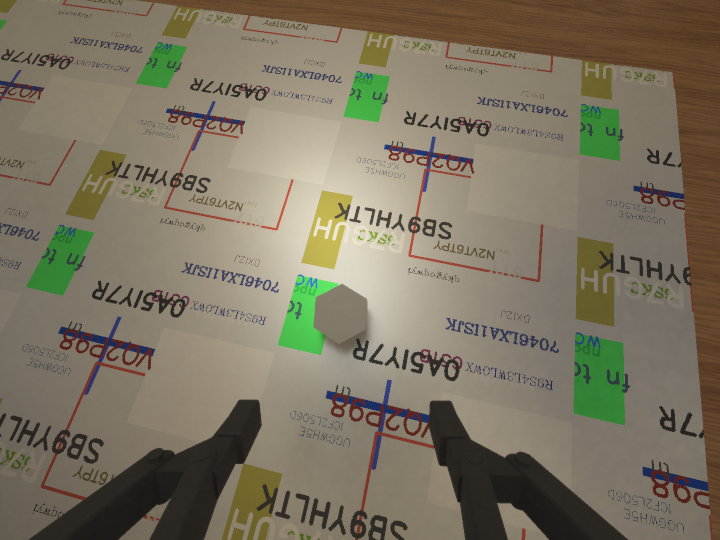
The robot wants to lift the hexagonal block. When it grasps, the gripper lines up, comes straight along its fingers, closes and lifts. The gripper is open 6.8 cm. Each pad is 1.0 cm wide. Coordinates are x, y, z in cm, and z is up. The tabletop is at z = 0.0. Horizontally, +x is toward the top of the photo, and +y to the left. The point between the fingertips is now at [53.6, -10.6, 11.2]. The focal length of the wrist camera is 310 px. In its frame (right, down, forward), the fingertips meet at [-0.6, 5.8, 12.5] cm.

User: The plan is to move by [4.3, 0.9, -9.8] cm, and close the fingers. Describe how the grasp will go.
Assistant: It's held firmly, and lifts cleanly.

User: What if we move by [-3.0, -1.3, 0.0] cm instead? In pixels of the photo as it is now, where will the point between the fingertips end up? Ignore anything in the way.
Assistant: [376, 499]

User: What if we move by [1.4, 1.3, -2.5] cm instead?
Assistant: [323, 374]

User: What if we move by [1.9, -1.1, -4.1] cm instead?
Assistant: [370, 364]

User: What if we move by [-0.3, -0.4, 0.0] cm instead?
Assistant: [353, 420]
